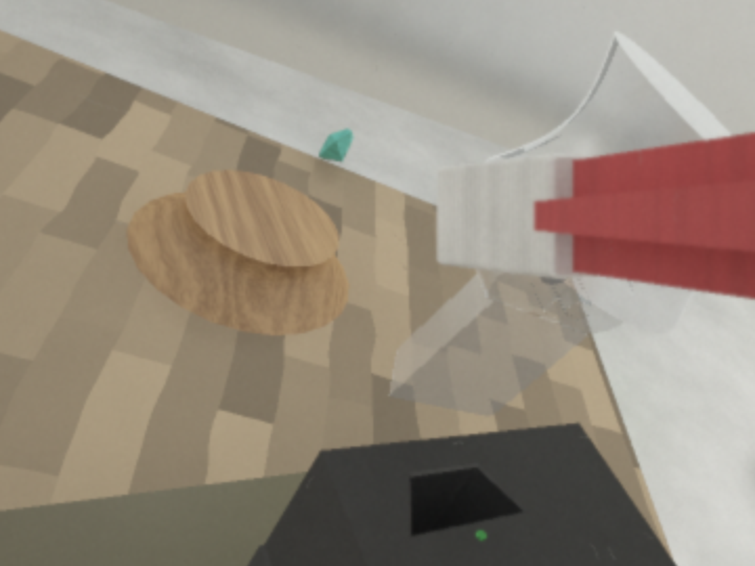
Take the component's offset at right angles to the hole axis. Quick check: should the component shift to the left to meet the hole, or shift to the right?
It should shift to the right.
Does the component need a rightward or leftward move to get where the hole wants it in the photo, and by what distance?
Rightward, 17.0 mm
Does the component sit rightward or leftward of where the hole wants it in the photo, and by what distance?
Leftward, 17.0 mm
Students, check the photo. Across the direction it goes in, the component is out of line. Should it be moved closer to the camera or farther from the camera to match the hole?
Closer
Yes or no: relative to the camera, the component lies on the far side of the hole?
Yes
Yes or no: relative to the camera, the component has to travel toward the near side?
Yes
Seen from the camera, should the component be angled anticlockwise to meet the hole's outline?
Yes
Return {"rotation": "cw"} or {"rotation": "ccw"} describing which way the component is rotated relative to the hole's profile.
{"rotation": "cw"}
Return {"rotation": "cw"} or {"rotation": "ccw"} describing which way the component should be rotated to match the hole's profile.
{"rotation": "ccw"}
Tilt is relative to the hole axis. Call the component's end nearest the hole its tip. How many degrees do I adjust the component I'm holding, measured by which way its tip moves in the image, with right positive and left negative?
13°
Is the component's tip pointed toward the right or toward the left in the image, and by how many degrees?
Toward the left, 13°
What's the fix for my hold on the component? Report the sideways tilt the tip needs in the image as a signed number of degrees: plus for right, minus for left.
13°
